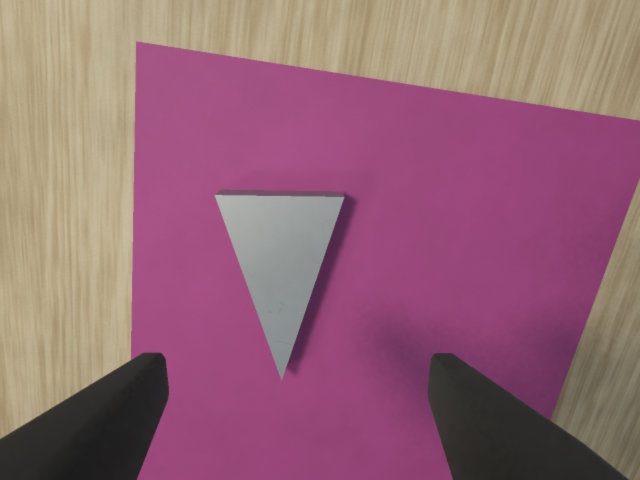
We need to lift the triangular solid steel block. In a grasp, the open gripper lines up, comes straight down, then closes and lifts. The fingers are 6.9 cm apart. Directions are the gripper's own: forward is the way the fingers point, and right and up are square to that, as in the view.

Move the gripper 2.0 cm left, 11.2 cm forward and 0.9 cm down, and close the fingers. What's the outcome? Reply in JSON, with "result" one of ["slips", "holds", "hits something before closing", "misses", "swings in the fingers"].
{"result": "holds"}

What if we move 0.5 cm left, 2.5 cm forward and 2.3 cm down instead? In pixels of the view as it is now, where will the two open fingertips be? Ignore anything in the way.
(181, 390) and (388, 390)

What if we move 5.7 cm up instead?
(143, 155) and (451, 158)
